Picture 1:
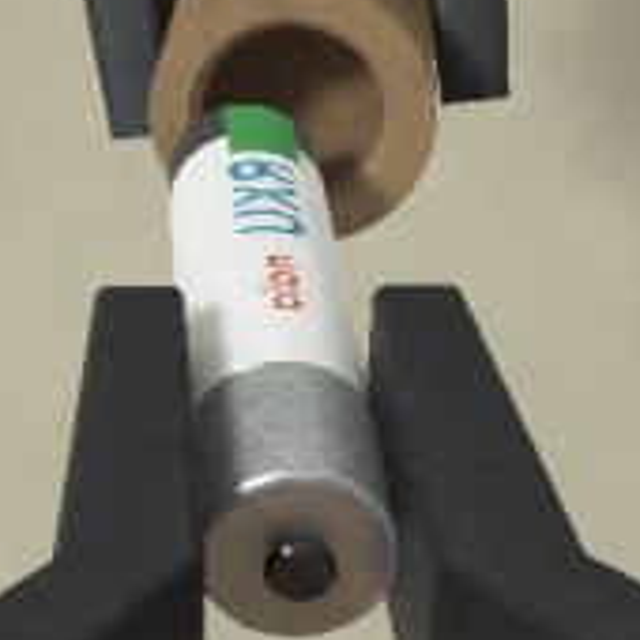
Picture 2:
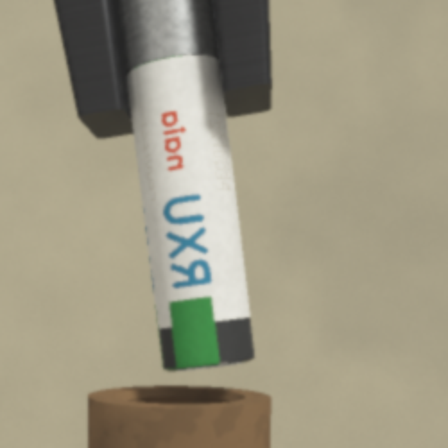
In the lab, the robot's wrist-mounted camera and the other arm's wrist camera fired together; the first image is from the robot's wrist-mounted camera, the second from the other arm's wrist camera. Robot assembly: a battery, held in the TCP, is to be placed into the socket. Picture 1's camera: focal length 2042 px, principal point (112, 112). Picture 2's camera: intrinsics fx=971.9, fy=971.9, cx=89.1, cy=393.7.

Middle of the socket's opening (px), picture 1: (291, 116)
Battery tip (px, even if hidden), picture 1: (242, 170)
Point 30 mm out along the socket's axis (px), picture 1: (265, 316)
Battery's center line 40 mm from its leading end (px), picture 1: (292, 512)
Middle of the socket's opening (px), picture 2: (178, 395)
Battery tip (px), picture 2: (208, 366)
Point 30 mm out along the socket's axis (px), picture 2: (181, 120)
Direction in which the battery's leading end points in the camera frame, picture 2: [0.13, 0.99, 0.05]
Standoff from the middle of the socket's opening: 3 mm
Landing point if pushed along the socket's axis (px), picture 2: (208, 393)
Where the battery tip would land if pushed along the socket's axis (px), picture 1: (245, 152)
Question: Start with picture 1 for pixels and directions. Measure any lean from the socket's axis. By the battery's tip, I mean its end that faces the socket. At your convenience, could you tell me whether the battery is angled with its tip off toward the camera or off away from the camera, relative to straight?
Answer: Toward
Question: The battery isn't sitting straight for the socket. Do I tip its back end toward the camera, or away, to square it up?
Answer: Toward
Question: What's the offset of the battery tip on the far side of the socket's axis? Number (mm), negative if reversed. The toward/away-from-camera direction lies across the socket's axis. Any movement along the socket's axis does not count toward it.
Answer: +3
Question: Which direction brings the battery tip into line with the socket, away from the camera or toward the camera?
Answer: Toward
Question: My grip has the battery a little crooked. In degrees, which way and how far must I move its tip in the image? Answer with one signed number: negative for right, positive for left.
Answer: -8°
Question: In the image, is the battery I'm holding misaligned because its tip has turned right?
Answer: No
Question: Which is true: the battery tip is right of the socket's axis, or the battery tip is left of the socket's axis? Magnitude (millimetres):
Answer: Left, 3 mm
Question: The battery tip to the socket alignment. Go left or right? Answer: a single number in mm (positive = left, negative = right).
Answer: -3
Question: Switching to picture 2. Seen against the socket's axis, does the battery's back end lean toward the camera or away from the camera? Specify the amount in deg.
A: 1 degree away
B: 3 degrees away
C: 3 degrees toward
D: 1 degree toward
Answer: B
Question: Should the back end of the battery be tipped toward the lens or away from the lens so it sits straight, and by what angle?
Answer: Toward the lens, 3°
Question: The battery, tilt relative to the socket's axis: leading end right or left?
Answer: Right
